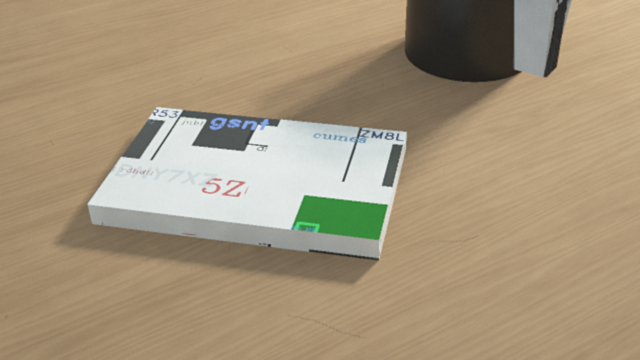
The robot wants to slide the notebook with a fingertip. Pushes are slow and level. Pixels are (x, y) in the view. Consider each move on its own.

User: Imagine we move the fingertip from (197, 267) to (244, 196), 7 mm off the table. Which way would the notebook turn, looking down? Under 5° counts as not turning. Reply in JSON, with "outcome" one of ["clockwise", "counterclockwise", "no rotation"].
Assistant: {"outcome": "no rotation"}

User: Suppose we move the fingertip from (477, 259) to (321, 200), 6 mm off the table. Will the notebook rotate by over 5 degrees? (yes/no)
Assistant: no

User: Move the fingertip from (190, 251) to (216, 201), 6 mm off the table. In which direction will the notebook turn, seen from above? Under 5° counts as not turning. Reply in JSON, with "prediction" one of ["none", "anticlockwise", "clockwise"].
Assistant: {"prediction": "clockwise"}

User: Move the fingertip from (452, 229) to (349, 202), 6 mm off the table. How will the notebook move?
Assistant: It slides along with almost no turn.

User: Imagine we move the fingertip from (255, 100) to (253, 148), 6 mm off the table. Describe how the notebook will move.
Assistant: It slides along with almost no turn.

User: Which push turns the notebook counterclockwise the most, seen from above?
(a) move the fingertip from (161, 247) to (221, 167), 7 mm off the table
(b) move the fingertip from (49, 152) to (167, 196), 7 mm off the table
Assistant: (b)

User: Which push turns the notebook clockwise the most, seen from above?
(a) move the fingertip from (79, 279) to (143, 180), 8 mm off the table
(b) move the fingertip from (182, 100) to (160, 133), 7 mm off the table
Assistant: (a)

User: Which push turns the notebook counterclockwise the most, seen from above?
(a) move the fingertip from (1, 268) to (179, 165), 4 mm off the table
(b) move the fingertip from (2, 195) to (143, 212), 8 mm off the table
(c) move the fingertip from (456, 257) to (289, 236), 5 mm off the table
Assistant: (b)
